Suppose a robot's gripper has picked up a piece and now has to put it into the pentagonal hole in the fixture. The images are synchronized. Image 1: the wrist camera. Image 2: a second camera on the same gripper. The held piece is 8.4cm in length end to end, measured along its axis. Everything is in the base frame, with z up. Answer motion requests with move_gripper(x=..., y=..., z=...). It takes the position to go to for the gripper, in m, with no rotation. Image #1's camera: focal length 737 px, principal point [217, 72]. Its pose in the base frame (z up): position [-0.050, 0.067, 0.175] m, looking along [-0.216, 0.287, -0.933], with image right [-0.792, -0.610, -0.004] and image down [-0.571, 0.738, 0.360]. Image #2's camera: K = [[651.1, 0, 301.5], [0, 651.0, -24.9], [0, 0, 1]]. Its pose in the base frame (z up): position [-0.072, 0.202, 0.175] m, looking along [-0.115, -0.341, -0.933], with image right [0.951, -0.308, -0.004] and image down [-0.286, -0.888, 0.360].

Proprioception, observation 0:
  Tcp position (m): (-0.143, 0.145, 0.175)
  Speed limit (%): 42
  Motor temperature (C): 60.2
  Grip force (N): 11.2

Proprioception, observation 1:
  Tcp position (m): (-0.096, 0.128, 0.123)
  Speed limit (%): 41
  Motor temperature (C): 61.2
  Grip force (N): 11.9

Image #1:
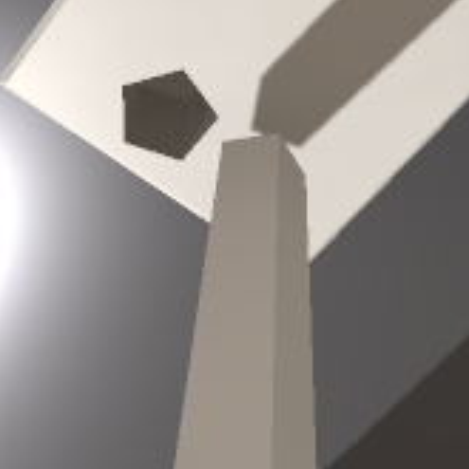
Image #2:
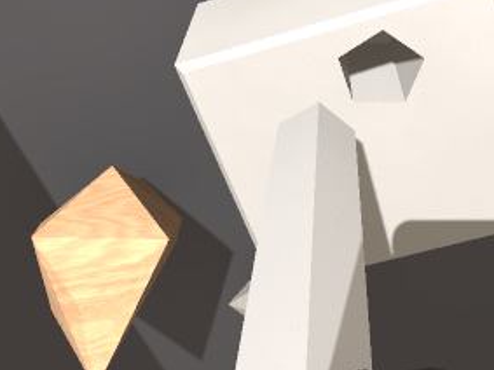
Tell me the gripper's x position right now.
-0.096 m

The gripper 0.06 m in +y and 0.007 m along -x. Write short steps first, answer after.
Now at (-0.096, 0.128, 0.123)
Move by (-0.007, 0.060, 0.000)
x: -0.096 - 0.007 = -0.103
y: 0.128 + 0.060 = 0.188
z: 0.123 + 0.000 = 0.123
Answer: move_gripper(x=-0.103, y=0.188, z=0.123)

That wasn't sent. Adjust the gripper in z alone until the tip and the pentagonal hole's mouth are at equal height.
move_gripper(x=-0.096, y=0.128, z=0.112)

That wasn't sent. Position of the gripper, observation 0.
(-0.143, 0.145, 0.175)
